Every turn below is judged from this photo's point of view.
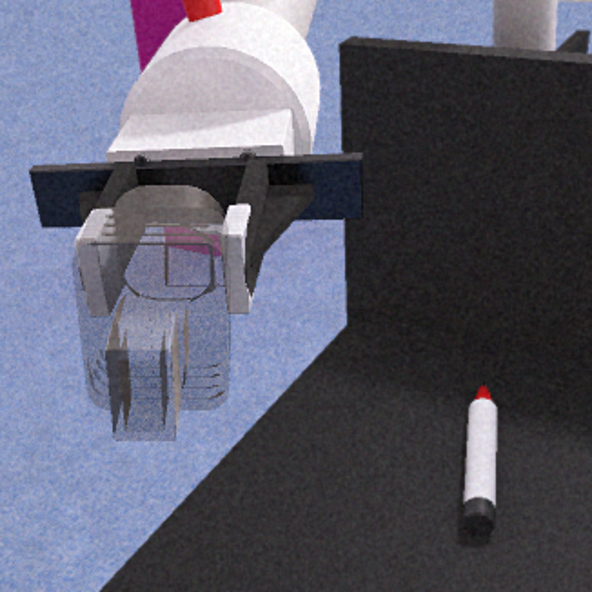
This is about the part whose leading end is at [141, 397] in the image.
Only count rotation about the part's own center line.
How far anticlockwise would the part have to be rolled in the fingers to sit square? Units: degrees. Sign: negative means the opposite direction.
5
